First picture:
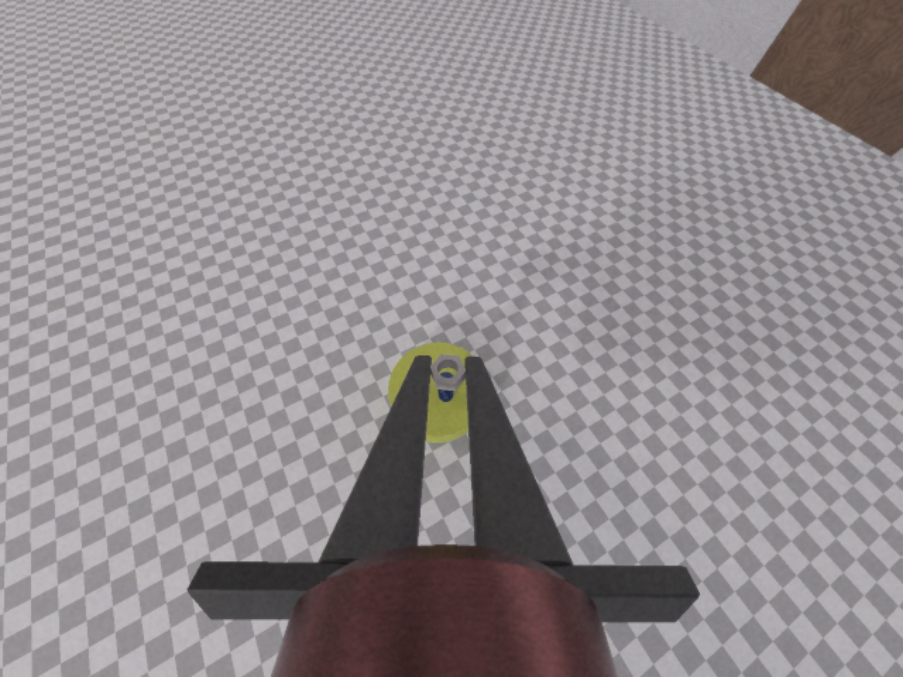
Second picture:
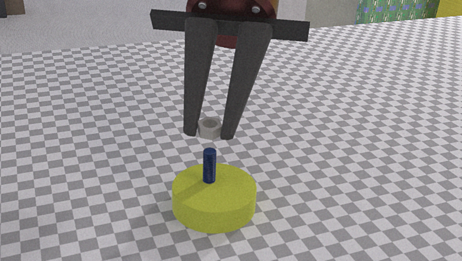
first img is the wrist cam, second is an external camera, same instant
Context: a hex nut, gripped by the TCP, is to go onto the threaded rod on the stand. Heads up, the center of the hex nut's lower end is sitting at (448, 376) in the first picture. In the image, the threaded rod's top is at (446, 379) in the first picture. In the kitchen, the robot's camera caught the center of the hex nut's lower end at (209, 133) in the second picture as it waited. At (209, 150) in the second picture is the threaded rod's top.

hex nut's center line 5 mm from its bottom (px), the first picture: (448, 370)
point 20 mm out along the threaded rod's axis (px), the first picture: (446, 361)
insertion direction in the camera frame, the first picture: [-0.02, 0.47, 0.88]
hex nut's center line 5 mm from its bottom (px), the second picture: (209, 126)
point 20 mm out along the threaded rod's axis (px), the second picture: (210, 120)
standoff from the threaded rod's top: 10 mm
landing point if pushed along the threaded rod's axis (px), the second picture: (209, 148)
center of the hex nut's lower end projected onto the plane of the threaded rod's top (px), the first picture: (447, 385)
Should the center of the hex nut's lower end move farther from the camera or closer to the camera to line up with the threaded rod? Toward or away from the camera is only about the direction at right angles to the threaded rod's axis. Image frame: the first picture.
farther
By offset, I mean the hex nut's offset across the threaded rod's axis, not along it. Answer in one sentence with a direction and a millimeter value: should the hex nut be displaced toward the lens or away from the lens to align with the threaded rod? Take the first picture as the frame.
It should be displaced 3 mm away from the lens.
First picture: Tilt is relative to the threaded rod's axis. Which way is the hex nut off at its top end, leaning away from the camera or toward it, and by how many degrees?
Away from the camera, 7°
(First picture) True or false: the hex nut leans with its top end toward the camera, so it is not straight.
False
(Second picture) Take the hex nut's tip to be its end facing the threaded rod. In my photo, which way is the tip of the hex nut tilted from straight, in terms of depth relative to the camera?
Away from the camera
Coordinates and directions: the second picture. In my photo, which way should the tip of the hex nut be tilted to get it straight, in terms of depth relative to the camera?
Toward the camera
